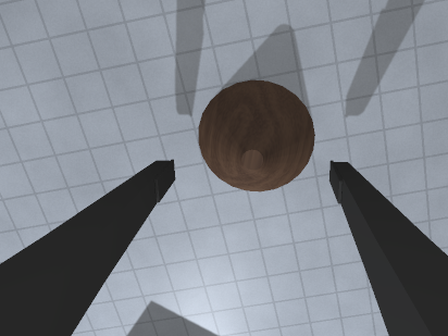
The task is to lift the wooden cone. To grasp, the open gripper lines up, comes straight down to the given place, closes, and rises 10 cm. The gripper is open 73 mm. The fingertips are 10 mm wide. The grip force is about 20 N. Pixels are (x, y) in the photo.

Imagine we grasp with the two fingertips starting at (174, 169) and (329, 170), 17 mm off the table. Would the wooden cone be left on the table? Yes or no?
Yes
